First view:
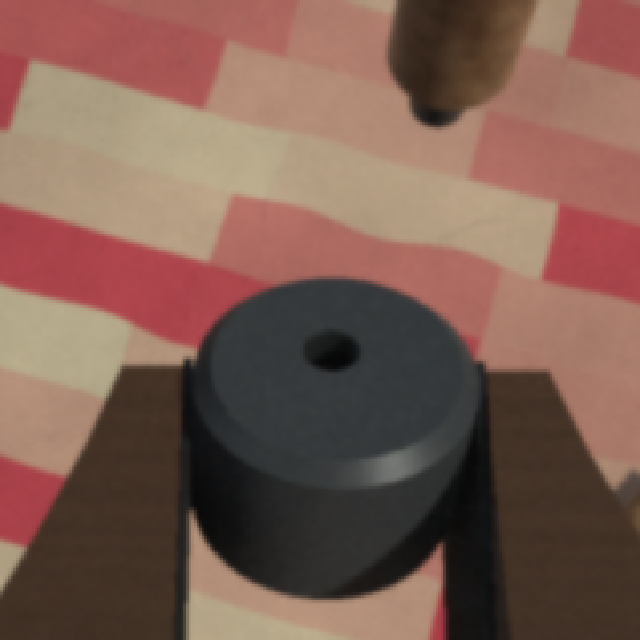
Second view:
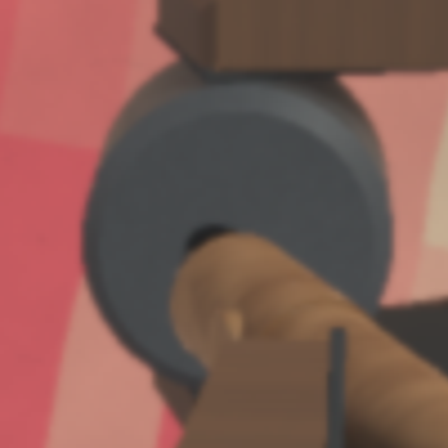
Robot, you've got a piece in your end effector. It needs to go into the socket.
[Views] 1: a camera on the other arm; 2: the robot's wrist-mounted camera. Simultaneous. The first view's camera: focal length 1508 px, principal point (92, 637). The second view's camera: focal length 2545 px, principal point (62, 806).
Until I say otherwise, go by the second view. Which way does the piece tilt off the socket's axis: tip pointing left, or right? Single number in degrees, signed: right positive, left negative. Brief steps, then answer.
Tip at (203, 275)
30 mm back along its center line: (388, 427)
If it were straight, that would be at (183, 436)
The difference has a component of 204.5 px right
At about 19.24 px/mm, that's 204.5 / 19.24 = 10.6 mm
Its back end leans asin(10.6 / 30) = 21° that way, so its tip points left
So: -21

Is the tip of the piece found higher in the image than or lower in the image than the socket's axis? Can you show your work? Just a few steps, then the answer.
Tip at (203, 275), socket at (214, 254)
Gap along the axis ≈ 22.8 mm
Pushed straight in, it lands at (215, 185)
Its miss has a component of 69.2 px toward the top of the picture
Scale that way ≈ 14.04 px/mm
Offset = 69.2 / 14.04 = 4.9 mm
So: higher
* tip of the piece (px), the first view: (436, 104)
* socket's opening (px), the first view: (331, 350)
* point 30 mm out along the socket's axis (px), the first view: (373, 6)
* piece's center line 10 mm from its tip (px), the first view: (463, 9)
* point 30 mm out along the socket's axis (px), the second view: (199, 388)
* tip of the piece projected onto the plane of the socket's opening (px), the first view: (394, 350)

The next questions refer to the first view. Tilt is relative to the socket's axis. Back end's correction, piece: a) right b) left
b

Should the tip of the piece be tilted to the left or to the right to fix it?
The tip should be tilted to the right.

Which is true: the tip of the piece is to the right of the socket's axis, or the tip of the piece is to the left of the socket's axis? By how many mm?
right, 4.9 mm

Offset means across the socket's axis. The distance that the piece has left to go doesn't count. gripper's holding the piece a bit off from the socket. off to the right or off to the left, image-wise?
to the right
